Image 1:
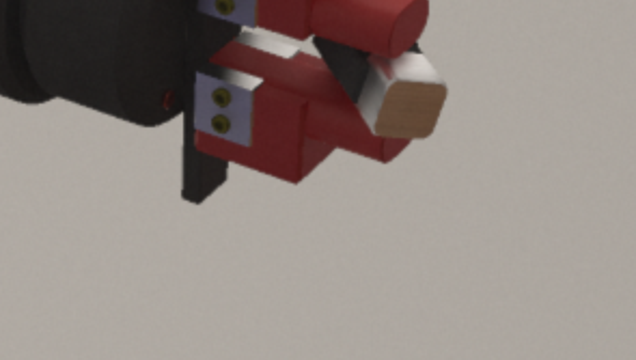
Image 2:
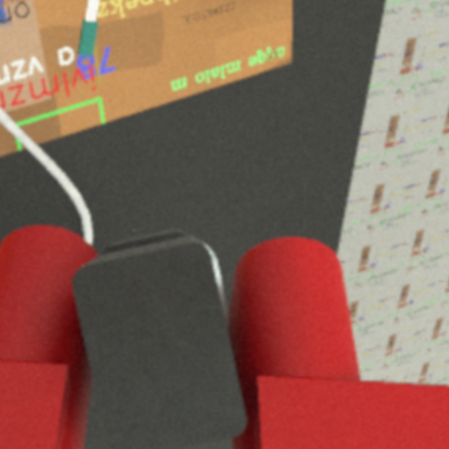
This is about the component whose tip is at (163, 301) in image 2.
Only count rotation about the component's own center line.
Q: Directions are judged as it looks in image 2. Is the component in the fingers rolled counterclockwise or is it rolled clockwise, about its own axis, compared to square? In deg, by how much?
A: counterclockwise, 15°
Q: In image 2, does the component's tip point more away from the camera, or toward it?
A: away
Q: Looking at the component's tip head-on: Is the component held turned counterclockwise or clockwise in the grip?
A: clockwise
